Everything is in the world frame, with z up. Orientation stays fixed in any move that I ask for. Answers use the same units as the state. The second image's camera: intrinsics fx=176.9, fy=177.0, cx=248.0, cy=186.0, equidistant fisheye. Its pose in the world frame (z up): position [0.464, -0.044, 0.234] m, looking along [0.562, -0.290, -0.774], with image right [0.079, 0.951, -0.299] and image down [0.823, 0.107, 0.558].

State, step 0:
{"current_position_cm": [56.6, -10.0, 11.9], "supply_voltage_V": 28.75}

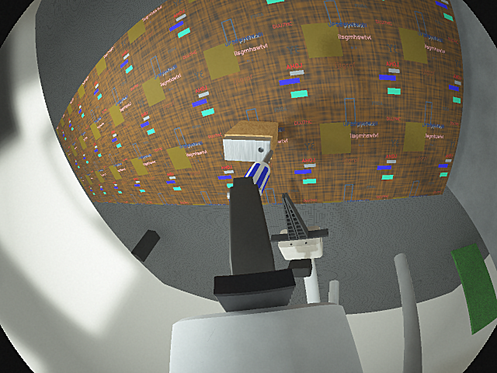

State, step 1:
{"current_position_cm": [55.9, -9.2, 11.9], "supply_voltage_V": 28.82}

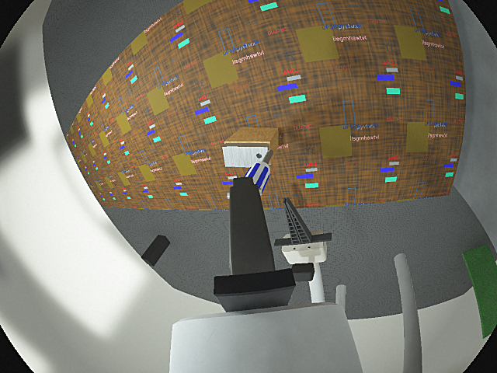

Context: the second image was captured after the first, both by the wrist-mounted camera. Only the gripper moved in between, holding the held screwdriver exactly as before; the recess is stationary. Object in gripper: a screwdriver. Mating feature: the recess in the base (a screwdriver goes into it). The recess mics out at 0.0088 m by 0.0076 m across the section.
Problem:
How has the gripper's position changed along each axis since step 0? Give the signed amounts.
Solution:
[-0.7, 0.8, 0.0]
